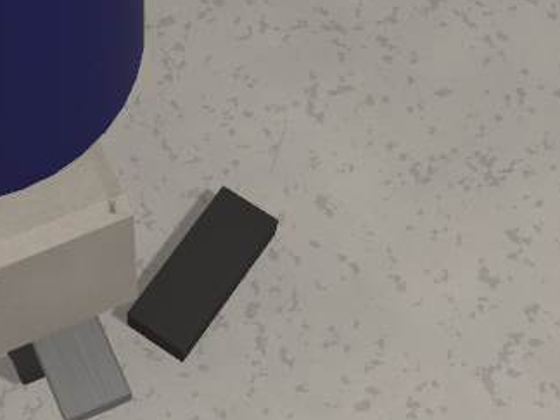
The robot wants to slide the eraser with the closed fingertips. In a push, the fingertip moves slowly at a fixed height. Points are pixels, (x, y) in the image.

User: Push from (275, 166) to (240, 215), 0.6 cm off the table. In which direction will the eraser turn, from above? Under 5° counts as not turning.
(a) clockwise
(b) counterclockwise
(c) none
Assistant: c
